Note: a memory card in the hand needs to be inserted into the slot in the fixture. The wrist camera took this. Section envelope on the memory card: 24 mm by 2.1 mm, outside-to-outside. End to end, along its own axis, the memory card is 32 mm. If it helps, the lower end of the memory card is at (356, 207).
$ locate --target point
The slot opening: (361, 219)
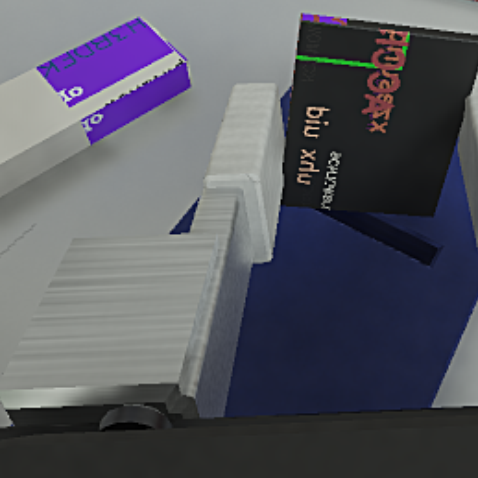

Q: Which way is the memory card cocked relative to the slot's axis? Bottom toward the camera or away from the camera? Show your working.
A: If it were straight, the memory card would be seen about 31° from end-on
It's seen about 46° from end-on
Its upper end leans 46 - 31 = 15° away from the camera, so its bottom points toward the camera
Final answer: Toward
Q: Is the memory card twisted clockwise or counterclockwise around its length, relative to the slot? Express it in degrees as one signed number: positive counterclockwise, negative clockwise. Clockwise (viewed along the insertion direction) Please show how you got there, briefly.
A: Across its bottom, its midline runs from (278, 201) to (432, 213)
Matched to the slot, that would run from (289, 176) to (427, 240)
So it's rolled about 29° counterclockwise
Final answer: 29
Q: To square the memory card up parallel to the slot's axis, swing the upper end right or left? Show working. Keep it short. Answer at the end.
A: Bottom at (356, 207)
30 mm back along its center line: (392, 41)
If it were straight, that would be at (367, 77)
The difference has a component of 21.9 px right
At about 8.02 px/mm, that's 21.9 / 8.02 = 2.7 mm
Its upper end leans asin(2.7 / 30) = 5° that way, so its bottom points left
Final answer: Left
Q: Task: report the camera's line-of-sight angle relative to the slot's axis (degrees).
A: 30°
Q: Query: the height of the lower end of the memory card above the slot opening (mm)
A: 2.9 mm
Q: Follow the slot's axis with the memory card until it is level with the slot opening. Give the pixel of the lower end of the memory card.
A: (355, 217)
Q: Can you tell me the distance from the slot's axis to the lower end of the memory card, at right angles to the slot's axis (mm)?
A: 0.9 mm
